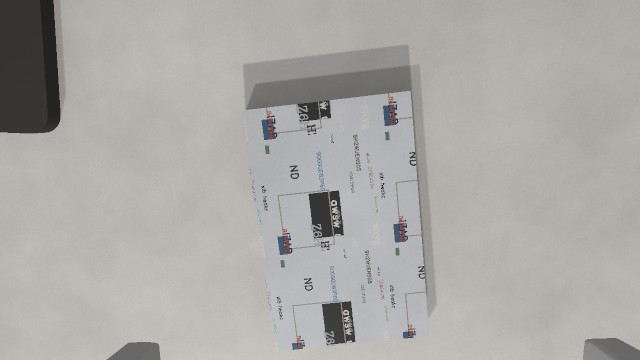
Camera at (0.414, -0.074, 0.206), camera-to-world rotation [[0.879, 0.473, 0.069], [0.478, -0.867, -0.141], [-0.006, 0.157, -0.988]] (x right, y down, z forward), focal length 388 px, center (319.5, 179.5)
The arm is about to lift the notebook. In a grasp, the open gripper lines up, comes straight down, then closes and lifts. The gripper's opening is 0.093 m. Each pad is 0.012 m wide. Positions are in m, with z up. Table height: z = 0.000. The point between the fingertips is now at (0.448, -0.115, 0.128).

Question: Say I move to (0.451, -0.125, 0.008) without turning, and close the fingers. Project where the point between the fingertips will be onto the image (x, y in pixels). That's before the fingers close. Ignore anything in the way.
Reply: (338, 238)

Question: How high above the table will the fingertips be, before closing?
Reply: 0.008 m

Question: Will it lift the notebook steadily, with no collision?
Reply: Yes.
